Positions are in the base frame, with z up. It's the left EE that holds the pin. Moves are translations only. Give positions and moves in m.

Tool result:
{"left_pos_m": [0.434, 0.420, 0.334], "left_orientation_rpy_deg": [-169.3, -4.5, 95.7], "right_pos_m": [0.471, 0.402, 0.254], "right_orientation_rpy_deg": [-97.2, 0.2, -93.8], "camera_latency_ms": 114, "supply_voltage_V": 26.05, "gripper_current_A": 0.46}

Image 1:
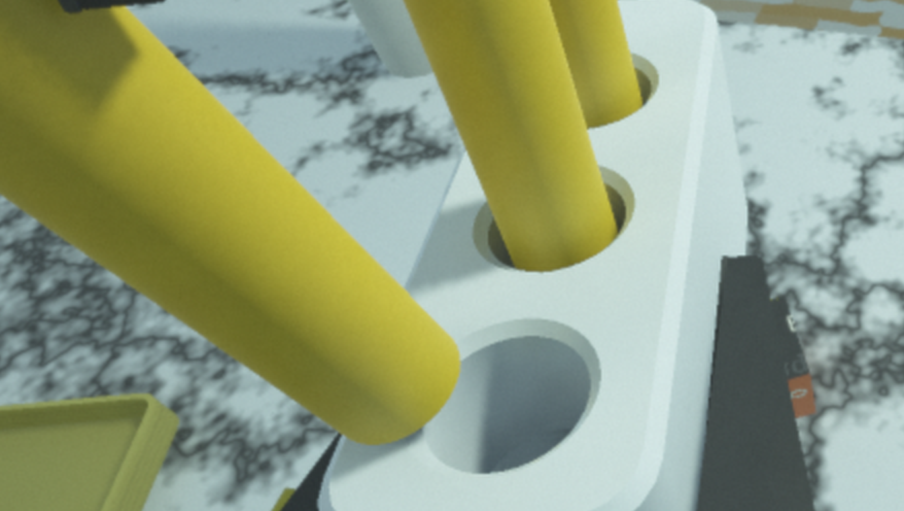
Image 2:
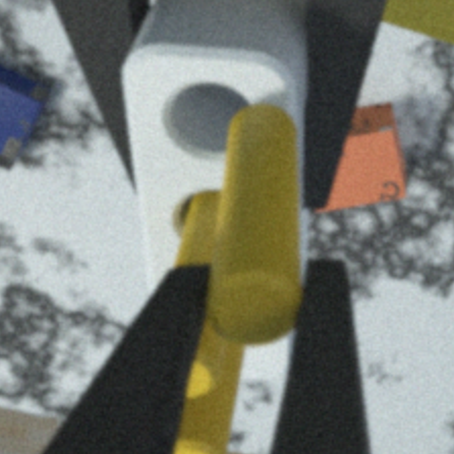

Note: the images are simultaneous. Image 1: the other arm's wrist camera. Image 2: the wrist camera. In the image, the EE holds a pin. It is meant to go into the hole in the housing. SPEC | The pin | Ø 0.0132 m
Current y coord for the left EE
0.420
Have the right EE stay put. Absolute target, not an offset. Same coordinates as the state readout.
[0.471, 0.402, 0.254]
